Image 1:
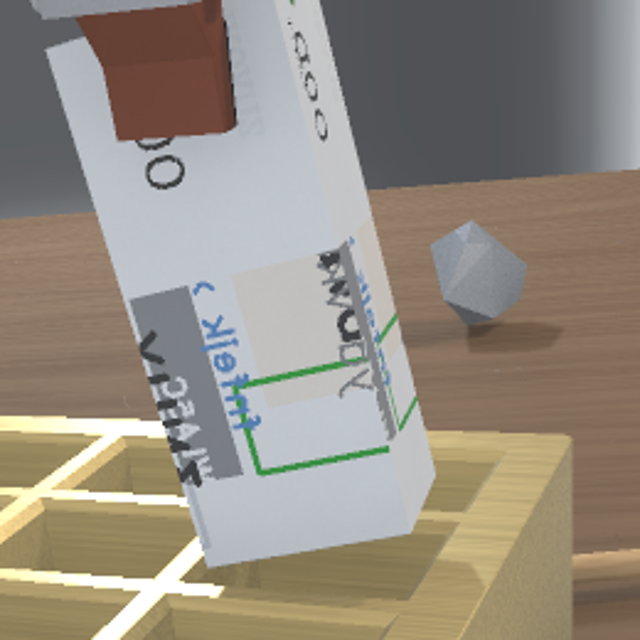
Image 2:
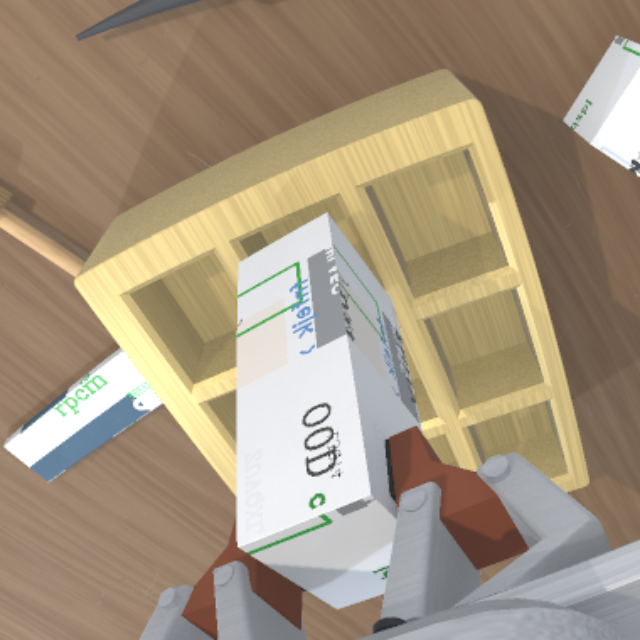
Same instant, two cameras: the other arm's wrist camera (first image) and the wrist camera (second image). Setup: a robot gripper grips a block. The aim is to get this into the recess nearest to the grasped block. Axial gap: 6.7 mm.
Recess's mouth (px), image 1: [321, 551]
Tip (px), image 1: [324, 520]
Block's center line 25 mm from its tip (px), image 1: [287, 388]
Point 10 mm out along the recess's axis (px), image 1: [316, 500]
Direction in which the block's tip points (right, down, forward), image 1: [0.27, 0.90, 0.34]
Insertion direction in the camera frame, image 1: [0.10, 0.90, 0.42]
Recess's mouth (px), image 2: [315, 277]
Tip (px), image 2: [317, 281]
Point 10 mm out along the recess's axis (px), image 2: [315, 293]
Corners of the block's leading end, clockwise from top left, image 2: [238, 262], [327, 212], [392, 300], [310, 341]
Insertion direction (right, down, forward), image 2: [0.00, -0.71, 0.71]
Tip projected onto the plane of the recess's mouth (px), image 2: [318, 270]
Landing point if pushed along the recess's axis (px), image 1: [327, 555]

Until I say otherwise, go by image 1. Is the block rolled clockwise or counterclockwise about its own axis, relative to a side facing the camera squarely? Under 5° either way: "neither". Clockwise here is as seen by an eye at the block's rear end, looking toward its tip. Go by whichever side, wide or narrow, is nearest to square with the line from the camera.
Clockwise

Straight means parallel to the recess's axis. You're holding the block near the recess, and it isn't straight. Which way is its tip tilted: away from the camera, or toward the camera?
toward

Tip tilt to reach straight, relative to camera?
4° away from the camera.

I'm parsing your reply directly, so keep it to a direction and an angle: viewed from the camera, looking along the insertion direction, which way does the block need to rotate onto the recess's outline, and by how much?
clockwise 7°

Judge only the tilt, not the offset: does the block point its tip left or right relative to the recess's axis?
Right

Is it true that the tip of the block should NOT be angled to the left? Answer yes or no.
no

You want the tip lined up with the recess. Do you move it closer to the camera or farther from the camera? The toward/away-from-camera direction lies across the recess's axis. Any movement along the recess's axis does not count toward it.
Farther

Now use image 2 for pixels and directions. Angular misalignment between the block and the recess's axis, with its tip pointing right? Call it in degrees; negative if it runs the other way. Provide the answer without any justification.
-5

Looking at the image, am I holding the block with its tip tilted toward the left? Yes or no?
Yes
